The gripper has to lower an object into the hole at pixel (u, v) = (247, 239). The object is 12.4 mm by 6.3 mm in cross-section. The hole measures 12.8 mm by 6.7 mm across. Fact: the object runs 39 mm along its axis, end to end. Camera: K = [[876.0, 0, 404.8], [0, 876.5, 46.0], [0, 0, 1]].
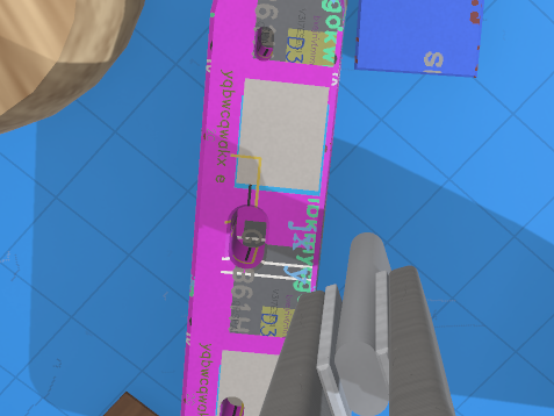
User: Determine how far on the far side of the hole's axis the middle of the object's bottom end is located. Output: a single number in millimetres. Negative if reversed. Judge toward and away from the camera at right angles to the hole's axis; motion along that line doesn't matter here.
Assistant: 0.2
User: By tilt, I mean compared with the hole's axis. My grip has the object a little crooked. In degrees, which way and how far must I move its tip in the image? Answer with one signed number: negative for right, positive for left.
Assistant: 2°
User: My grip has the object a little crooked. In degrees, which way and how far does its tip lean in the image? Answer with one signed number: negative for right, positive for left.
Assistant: -2°
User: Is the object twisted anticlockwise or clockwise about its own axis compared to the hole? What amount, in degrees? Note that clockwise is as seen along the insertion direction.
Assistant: Anticlockwise, 22°
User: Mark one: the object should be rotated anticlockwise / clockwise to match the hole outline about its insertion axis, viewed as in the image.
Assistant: clockwise
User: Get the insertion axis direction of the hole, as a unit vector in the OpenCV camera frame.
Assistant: [-0.03, -0.21, 0.98]
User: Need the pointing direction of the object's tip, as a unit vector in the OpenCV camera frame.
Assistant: [0.00, -0.20, 0.98]
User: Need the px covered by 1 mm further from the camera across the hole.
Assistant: 4.9
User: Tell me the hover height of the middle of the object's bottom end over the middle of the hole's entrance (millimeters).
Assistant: 1.4 mm
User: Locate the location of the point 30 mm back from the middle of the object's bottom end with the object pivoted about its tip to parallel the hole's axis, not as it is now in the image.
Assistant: (370, 349)
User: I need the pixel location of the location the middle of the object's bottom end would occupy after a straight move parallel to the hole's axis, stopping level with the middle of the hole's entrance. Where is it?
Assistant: (371, 259)
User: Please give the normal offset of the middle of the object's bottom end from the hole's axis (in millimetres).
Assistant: 24.0 mm
